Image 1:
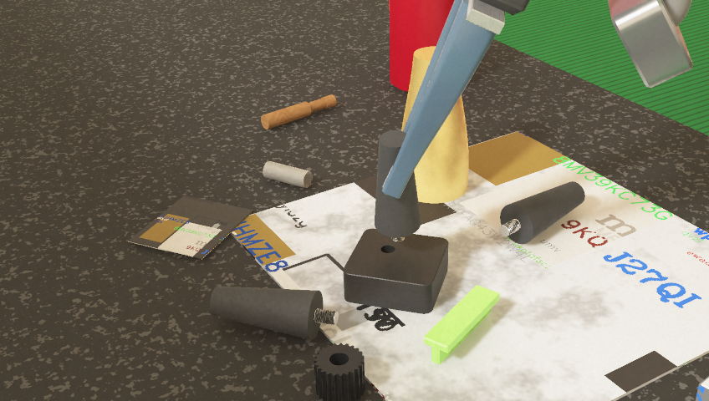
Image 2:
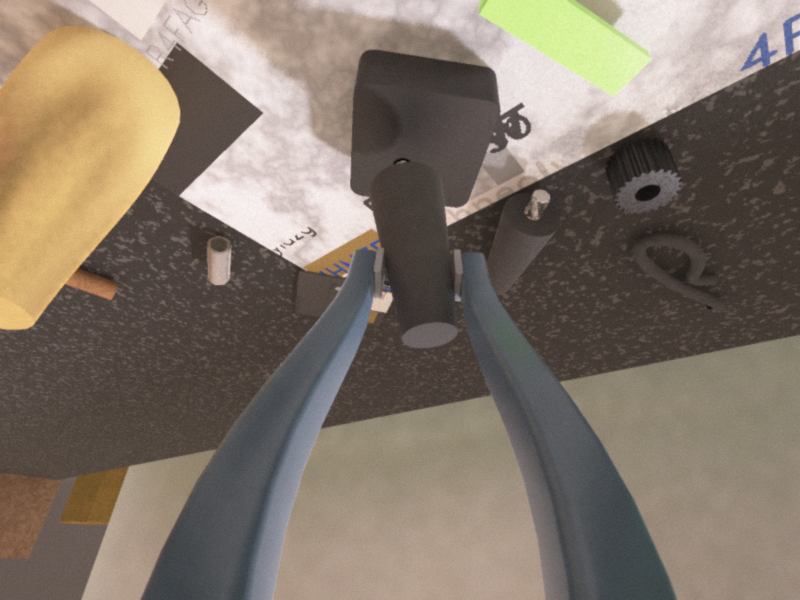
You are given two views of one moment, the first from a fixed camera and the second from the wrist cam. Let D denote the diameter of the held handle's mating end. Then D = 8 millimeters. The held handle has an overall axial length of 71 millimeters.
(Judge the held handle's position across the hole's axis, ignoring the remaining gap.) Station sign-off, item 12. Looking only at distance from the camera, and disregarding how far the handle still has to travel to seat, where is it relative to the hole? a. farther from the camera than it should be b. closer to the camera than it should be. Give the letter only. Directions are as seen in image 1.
b

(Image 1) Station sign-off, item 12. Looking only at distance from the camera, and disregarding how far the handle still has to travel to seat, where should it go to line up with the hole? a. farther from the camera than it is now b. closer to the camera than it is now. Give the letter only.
a

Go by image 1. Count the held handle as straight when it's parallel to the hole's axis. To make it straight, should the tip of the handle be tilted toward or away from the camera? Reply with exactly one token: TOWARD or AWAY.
TOWARD

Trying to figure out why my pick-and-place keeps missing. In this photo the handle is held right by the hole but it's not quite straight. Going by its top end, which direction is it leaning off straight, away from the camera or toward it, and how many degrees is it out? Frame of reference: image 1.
Toward the camera, 8.9°

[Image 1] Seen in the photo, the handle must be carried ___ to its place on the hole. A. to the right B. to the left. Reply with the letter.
B

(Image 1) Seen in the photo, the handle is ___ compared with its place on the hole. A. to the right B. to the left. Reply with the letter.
A

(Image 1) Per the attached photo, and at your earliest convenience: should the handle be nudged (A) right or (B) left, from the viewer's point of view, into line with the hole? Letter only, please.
B
